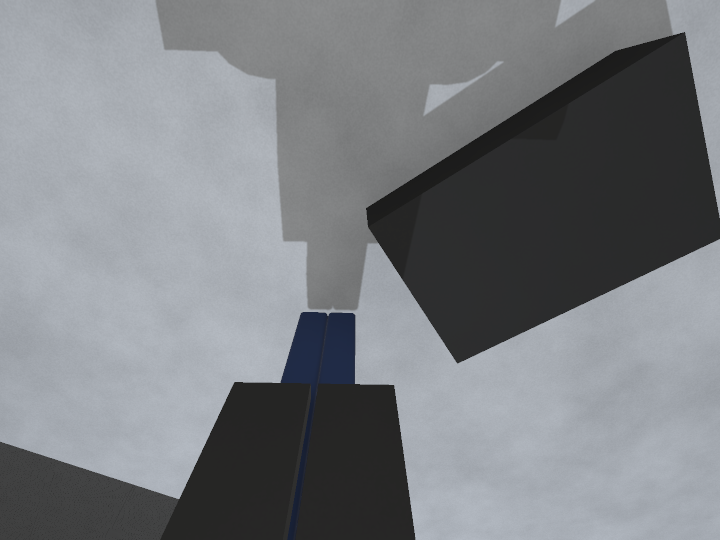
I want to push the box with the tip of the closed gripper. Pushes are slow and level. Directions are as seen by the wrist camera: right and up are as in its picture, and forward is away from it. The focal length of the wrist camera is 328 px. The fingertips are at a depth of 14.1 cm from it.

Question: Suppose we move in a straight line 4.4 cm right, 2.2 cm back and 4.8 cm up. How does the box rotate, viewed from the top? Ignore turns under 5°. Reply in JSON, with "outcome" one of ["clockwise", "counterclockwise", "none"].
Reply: {"outcome": "clockwise"}
